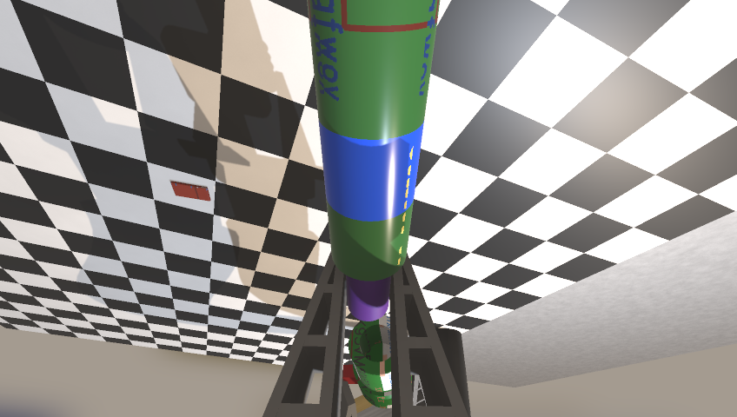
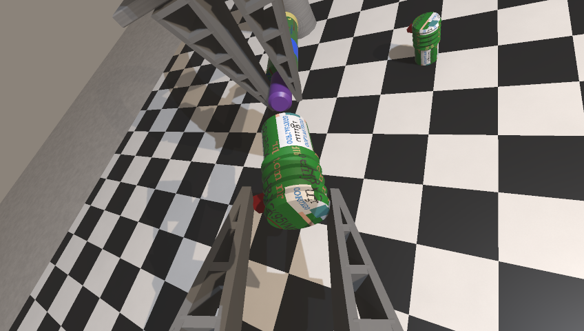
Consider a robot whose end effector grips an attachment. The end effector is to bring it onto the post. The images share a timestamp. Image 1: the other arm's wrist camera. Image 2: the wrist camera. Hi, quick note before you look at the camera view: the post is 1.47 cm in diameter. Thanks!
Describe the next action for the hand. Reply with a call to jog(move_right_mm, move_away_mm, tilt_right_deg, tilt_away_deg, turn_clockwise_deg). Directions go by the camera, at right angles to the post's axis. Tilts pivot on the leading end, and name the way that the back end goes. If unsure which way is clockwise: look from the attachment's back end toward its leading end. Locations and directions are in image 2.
jog(-3.7, 2.3, -8, -2, 0)
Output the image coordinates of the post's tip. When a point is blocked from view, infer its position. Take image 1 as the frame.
(368, 305)
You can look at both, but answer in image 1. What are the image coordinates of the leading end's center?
(377, 342)
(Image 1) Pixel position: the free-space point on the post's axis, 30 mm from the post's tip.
(367, 345)
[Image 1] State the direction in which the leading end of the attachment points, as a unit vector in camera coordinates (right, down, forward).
[-0.10, -0.69, -0.72]
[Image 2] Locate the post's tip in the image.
(279, 104)
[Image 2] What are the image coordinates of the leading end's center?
(284, 130)
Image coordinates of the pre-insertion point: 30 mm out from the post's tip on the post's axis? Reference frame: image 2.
(277, 137)
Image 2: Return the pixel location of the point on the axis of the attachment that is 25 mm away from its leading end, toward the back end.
(290, 167)
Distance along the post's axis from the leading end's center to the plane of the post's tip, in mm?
27 mm
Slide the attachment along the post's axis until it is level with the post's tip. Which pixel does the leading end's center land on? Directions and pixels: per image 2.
(286, 101)
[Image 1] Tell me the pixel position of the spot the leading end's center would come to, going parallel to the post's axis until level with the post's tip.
(380, 306)
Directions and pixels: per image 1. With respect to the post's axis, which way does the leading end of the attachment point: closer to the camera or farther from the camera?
closer
